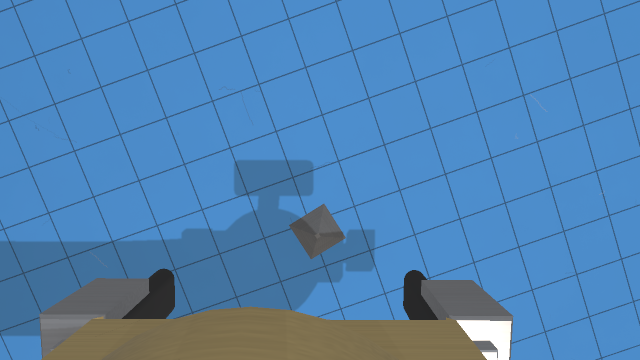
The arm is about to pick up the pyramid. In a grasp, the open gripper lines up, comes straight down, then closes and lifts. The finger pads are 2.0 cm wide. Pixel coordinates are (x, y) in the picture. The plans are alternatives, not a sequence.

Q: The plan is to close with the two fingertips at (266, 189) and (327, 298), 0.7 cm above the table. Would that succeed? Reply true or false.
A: false

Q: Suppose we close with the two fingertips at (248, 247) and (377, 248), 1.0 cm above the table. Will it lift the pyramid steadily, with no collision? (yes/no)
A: no
